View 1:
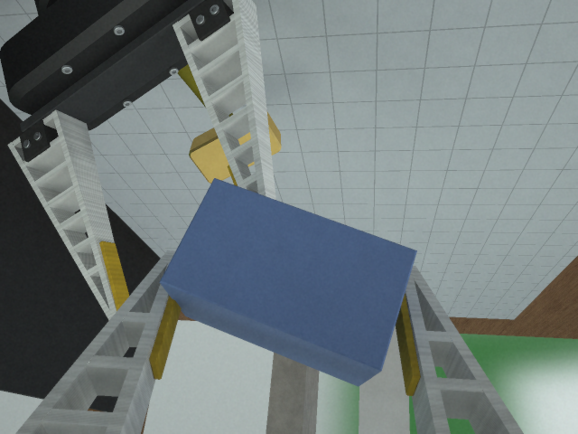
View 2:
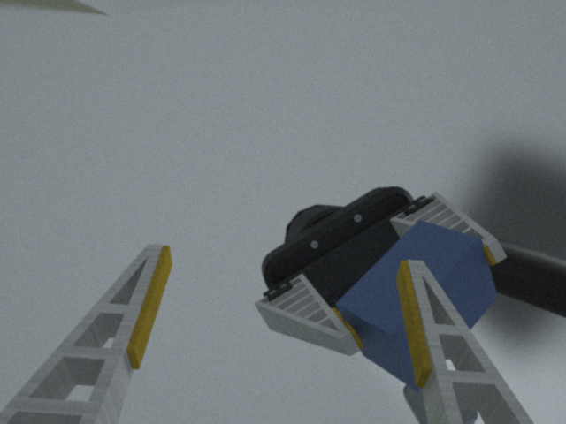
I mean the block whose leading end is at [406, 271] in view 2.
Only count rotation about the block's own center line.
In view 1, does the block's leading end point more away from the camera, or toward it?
away

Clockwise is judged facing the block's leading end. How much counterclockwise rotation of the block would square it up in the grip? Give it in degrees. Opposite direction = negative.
-18

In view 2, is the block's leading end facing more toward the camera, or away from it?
toward
